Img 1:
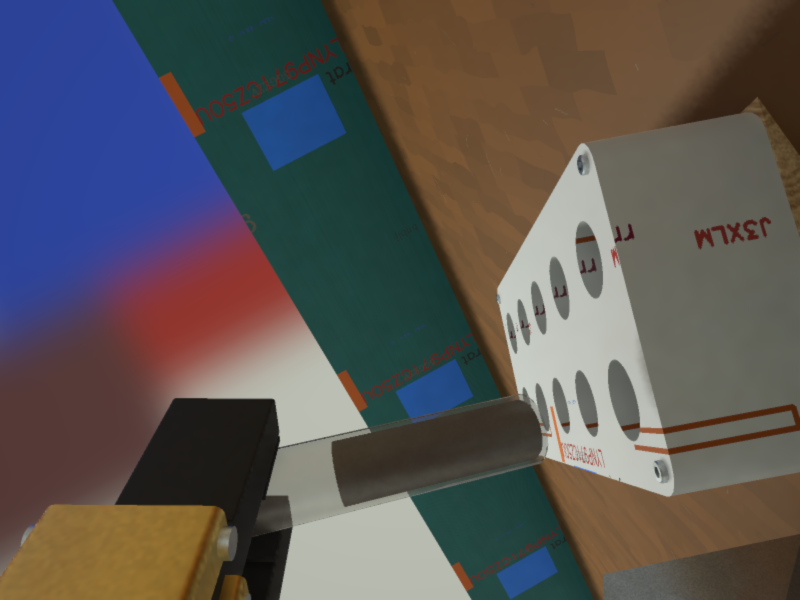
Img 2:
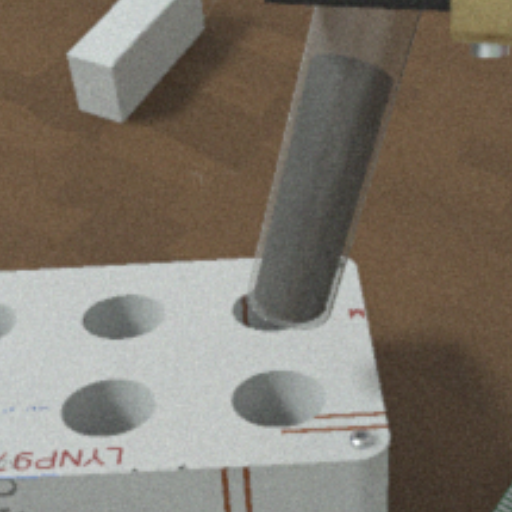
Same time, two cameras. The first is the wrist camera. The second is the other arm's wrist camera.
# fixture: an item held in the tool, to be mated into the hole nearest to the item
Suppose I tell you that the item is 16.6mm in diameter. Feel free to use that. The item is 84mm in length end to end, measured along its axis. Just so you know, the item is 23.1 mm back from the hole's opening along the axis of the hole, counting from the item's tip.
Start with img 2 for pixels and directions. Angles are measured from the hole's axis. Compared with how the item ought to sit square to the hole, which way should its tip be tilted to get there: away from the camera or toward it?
Toward it

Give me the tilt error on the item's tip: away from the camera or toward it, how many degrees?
Away from the camera, 2°

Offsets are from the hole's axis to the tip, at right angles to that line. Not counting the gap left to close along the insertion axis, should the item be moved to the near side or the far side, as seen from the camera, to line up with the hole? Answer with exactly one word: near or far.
far

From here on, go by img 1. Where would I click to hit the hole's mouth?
(623, 400)

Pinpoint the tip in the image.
(532, 427)

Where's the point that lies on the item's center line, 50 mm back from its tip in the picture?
(323, 477)

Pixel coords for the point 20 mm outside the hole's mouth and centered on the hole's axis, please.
(541, 415)

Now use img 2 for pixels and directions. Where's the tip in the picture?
(287, 306)

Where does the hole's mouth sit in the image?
(279, 397)

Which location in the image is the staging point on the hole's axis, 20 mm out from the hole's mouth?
(274, 315)

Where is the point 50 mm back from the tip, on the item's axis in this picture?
(356, 52)

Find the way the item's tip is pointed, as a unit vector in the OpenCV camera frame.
[-0.21, 0.78, 0.59]

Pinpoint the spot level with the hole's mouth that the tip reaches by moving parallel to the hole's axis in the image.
(291, 404)

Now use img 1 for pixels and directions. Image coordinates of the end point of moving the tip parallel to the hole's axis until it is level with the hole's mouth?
(628, 409)

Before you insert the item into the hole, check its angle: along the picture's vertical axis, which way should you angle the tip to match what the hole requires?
Down

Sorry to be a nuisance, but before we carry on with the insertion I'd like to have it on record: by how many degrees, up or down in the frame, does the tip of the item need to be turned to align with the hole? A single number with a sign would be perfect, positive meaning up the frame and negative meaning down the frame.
-2°

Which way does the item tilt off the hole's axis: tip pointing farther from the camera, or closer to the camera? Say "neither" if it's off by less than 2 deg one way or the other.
farther
